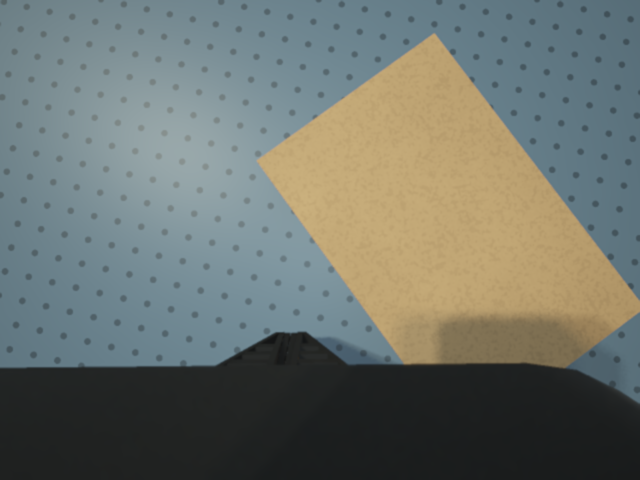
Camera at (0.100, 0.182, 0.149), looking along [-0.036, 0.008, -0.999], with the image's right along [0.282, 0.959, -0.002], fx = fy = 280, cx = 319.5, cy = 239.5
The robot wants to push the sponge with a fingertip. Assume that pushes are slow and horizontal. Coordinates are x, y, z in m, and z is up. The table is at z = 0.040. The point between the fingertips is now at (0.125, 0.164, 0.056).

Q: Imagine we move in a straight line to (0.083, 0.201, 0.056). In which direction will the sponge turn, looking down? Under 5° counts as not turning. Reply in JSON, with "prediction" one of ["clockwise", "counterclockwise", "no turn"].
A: {"prediction": "clockwise"}

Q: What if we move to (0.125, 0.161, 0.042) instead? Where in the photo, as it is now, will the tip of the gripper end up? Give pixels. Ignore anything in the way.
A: (287, 329)

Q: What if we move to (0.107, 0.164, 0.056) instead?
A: (276, 286)
